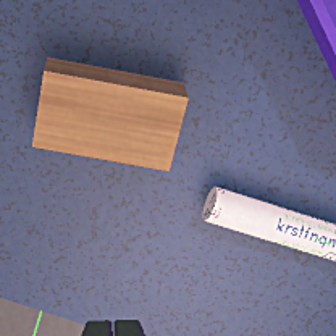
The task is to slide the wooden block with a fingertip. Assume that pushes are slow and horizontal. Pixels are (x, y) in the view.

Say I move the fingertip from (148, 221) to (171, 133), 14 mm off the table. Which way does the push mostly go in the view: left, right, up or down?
up

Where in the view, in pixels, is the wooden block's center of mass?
(108, 114)

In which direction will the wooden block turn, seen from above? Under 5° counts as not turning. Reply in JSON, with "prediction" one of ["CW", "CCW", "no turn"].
{"prediction": "CCW"}
